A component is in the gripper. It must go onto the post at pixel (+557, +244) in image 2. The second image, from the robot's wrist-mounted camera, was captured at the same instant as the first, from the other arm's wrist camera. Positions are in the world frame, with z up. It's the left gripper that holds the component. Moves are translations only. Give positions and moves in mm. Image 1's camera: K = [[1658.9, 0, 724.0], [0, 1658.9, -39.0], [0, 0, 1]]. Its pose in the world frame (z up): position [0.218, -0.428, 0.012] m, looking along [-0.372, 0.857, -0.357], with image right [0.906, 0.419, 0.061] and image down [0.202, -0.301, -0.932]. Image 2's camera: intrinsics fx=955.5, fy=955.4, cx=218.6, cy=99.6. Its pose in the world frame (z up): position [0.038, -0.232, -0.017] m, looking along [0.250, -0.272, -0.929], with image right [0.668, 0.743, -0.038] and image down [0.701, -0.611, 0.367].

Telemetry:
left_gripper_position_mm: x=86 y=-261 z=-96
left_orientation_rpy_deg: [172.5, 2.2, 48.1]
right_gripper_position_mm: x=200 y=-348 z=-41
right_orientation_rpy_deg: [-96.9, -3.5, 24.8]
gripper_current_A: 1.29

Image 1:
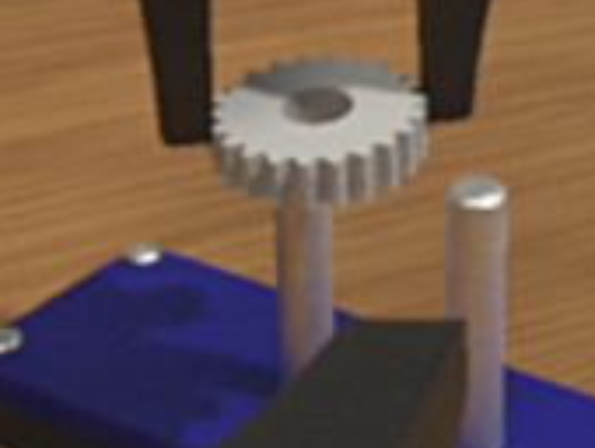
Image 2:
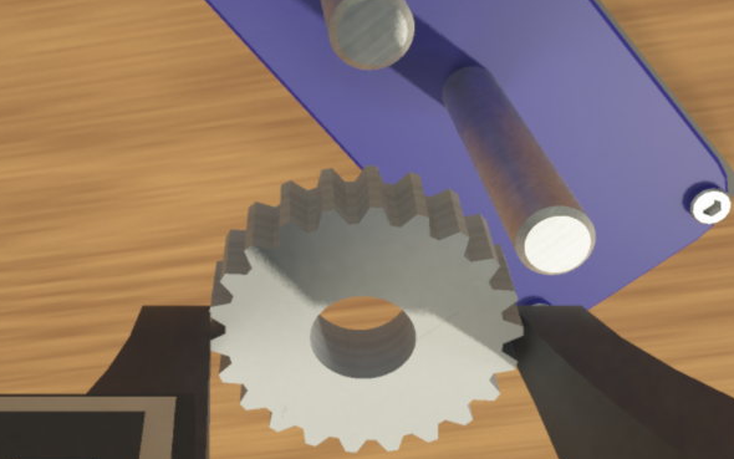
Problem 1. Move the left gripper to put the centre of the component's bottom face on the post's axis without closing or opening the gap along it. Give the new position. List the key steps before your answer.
Now at x=86 y=-261 z=-96
Move by x=15 y=17 z=0
x: 86 + 15 = 101
y: -261 + 17 = -244
z: -96 + 0 = -96
Answer: x=101 y=-244 z=-96
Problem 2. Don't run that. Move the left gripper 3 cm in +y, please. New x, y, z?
x=86 y=-231 z=-96
